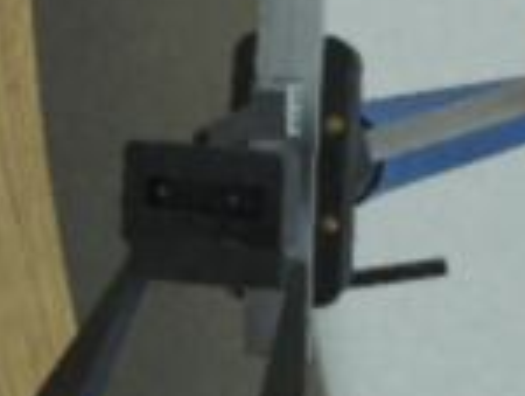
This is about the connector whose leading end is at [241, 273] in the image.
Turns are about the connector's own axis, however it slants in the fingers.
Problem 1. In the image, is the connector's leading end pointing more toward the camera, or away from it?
Away

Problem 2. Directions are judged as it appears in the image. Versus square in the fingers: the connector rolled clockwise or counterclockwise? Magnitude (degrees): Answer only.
Clockwise, 1 deg

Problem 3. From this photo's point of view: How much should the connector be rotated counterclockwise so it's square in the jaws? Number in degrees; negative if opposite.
1
